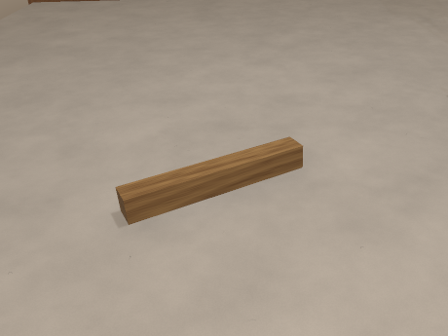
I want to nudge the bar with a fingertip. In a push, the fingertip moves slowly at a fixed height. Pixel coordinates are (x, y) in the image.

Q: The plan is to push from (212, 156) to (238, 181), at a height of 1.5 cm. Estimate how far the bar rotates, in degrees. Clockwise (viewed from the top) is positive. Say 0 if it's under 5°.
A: 28
